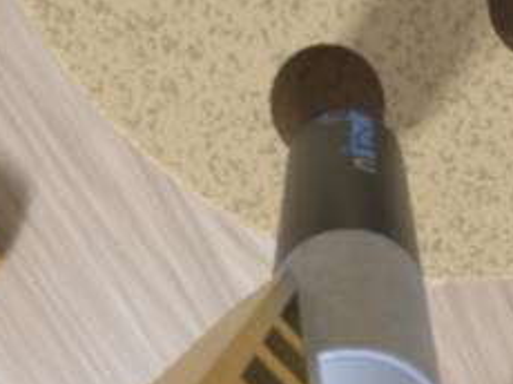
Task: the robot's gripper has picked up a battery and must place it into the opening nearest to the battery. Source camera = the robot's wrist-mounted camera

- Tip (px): x=345, y=169
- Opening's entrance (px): x=327, y=106
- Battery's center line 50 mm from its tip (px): x=348, y=345
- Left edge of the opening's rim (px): x=269, y=105
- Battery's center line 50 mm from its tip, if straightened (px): x=302, y=291
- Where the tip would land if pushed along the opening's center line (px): x=352, y=149

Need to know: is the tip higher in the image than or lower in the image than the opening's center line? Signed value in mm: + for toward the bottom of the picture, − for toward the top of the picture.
6.8

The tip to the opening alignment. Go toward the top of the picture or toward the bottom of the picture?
Up

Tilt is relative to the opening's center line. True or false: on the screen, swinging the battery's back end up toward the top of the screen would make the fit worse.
False

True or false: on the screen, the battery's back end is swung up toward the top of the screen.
False

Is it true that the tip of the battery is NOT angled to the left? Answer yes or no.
no

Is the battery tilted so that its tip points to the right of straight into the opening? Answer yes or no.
no
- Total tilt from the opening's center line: 9°
